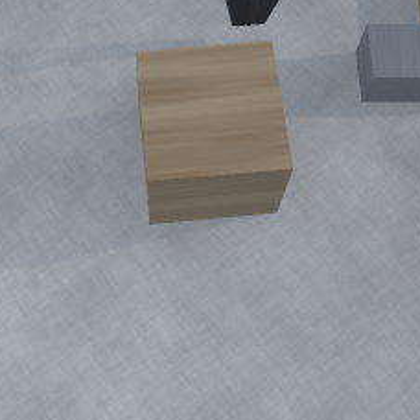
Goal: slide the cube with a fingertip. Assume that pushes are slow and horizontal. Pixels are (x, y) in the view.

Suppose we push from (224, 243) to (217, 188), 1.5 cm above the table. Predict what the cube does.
It slides along with almost no turn.
